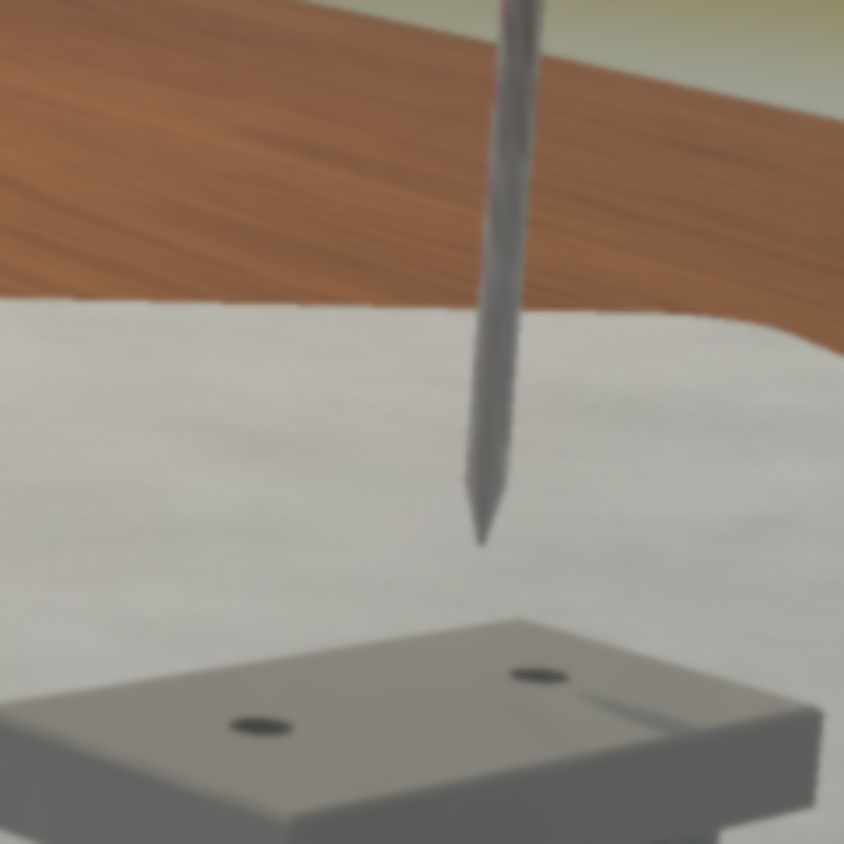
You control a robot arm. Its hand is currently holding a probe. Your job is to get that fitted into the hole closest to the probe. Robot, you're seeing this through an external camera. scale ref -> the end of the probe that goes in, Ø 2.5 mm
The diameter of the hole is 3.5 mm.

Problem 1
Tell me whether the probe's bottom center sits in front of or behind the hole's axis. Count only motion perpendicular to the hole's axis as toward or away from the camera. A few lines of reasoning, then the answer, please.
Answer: Bottom at [481, 545], hole at [540, 675]
Gap along the axis ≈ 6.5 mm
Pushed straight in, it lands at [469, 655]
Its miss has a component of 14.9 px away from the viewer
Scale that way ≈ 4.17 px/mm
Offset = 14.9 / 4.17 = 3.6 mm
Answer: behind
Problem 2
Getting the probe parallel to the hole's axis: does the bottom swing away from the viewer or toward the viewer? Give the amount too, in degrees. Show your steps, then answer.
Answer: Bottom at [481, 545]
20 mm back along its center line: [507, 205]
If it were straight, that would be at [515, 207]
The difference has a component of 1.1 px away from the viewer
At about 2.19 px/mm, that's 1.1 / 2.19 = 0.5 mm
Its top leans asin(0.5 / 20) = 1° that way, so its bottom points toward the viewer
Answer: away, 1°
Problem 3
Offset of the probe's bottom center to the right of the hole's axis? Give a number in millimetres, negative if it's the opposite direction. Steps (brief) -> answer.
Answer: Bottom at [481, 545], hole at [540, 675]
Gap along the axis ≈ 6.5 mm
Pushed straight in, it lands at [469, 655]
Its miss has a component of 71.9 px to the left
Scale that way ≈ 17.3 px/mm
Offset = 71.9 / 17.3 = 4.2 mm
Answer: -4.2
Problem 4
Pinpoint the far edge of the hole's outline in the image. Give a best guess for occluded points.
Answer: [540, 668]
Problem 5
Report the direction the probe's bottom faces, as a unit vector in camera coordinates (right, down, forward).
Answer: [-0.08, 1.00, 0.00]
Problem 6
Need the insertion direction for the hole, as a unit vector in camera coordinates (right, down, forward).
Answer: [-0.10, 0.99, 0.03]
